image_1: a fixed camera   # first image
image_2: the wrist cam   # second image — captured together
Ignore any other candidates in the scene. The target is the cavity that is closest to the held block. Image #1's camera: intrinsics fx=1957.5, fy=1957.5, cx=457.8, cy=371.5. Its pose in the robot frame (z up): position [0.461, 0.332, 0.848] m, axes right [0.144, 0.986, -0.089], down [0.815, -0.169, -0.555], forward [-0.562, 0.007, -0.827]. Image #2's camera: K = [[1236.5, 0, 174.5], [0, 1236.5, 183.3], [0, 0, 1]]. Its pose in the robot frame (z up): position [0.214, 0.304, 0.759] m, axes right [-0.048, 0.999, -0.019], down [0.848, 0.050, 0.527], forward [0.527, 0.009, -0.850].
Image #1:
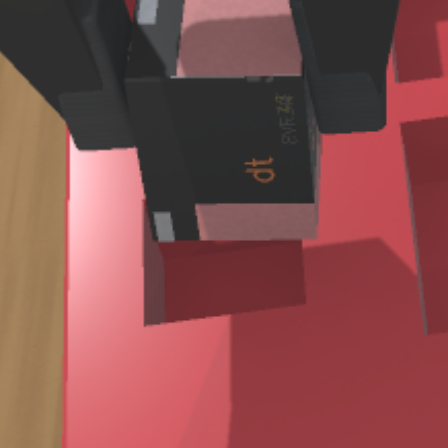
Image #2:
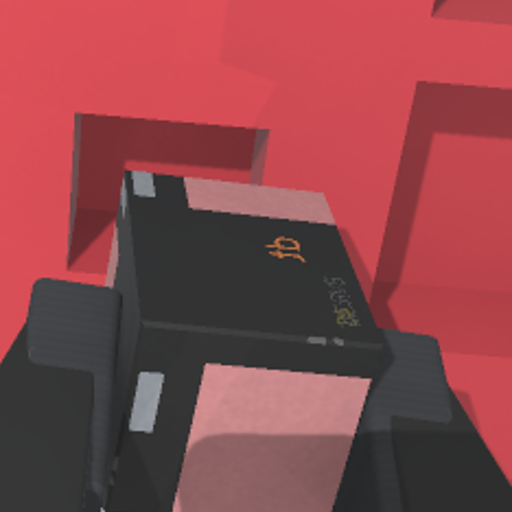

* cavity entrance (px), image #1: [222, 250]
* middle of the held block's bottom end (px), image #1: [240, 183]
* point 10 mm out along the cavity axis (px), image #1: [208, 205]
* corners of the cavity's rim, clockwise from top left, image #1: [142, 199], [297, 178], [306, 304], [144, 326]
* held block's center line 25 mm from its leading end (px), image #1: [222, 39]
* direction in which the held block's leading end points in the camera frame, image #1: [0.00, 0.63, 0.78]
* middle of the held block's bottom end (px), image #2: [206, 266]
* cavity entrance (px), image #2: [164, 203]
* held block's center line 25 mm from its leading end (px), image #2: [235, 411]
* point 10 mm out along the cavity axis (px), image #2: [161, 252]
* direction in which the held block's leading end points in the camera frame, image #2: [-0.08, -0.46, 0.88]
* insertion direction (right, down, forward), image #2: [0.02, -0.53, 0.85]
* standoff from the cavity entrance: 12.8 mm
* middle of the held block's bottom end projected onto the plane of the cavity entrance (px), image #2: [206, 202]
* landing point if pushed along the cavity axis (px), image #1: [257, 242]
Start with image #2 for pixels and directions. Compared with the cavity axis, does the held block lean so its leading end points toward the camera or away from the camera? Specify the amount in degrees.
away, 4°
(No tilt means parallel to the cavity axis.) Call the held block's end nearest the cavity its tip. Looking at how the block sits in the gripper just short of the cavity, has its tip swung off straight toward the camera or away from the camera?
Its tip has swung 4° away from the camera.
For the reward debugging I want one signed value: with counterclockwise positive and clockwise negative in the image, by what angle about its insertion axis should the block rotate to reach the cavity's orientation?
5°
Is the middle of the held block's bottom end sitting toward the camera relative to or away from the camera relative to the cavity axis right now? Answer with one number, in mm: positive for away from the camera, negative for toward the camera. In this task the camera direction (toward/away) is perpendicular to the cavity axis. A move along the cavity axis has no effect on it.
-0.3
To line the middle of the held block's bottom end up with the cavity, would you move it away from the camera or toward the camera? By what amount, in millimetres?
away, 0.3 mm
